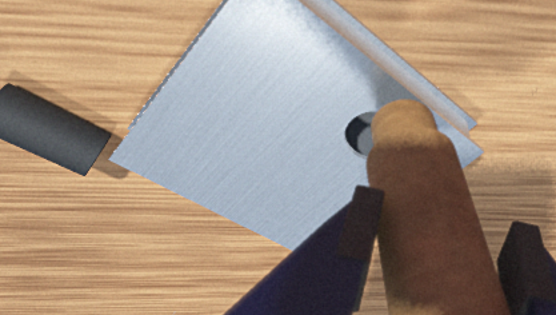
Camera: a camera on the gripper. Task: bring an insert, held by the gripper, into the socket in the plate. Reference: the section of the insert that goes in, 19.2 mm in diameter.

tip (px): (402, 124)
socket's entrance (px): (375, 137)
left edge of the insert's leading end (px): (371, 126)
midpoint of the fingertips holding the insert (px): (442, 227)
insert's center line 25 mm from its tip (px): (417, 184)
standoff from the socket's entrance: 8.0 mm
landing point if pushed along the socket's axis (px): (401, 108)

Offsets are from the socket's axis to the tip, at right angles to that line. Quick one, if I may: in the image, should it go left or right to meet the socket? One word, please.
left

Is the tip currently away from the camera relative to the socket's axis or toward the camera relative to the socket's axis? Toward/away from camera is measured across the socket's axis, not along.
toward

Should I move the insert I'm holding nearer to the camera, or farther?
I should move it farther.

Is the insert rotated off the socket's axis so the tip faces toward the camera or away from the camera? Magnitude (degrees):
toward, 5°
